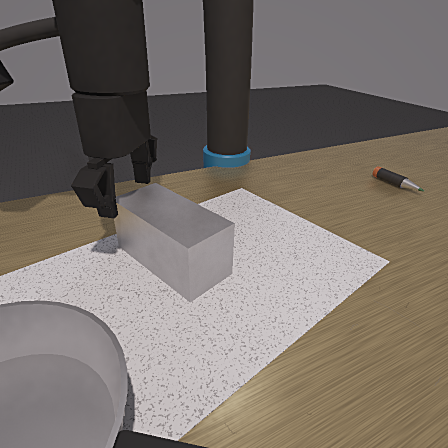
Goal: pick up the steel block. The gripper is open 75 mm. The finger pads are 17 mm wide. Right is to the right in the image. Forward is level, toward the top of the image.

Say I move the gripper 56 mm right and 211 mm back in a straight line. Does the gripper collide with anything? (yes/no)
yes
